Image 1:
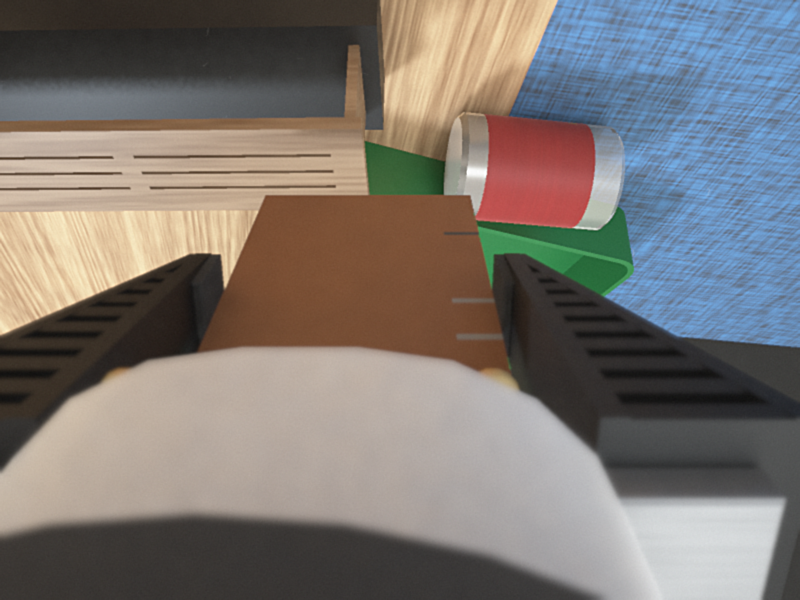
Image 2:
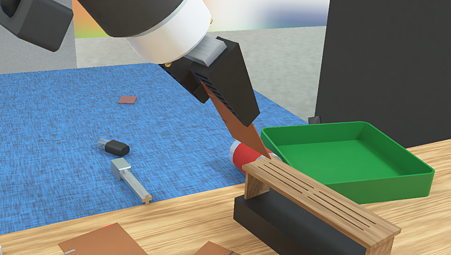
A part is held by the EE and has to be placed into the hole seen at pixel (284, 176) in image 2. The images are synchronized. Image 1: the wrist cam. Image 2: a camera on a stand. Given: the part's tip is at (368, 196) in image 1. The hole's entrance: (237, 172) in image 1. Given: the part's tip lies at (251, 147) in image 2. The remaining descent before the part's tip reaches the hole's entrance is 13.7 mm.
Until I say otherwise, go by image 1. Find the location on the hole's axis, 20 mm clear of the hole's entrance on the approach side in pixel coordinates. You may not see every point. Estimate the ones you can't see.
(228, 231)
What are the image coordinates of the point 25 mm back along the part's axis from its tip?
(364, 235)
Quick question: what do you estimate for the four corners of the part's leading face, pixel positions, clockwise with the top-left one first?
(270, 194), (465, 194), (465, 197), (271, 197)
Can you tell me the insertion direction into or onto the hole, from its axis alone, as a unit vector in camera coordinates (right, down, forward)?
[0.01, -0.88, 0.48]
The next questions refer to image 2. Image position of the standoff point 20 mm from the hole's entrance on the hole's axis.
(287, 155)
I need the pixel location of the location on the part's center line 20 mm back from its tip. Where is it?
(243, 132)
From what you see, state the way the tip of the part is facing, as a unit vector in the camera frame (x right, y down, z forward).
[0.39, 0.68, 0.62]
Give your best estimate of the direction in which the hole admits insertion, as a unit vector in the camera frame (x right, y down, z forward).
[-0.05, 0.92, 0.39]
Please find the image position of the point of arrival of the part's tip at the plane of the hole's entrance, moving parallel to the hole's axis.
(250, 161)
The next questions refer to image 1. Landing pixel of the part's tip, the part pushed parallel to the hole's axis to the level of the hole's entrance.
(369, 155)
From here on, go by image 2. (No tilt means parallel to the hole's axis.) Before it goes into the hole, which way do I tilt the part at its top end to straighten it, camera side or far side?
Far side
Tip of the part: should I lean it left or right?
Left.
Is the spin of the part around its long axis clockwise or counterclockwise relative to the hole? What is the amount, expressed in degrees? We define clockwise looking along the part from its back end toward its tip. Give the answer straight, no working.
1° clockwise
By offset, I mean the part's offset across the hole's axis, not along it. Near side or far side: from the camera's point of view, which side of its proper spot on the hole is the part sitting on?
Far side
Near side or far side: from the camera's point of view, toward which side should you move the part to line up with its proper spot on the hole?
Near side
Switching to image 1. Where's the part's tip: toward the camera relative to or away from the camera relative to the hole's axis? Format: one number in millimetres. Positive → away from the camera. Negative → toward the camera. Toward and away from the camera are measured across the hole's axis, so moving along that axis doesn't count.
-13.9
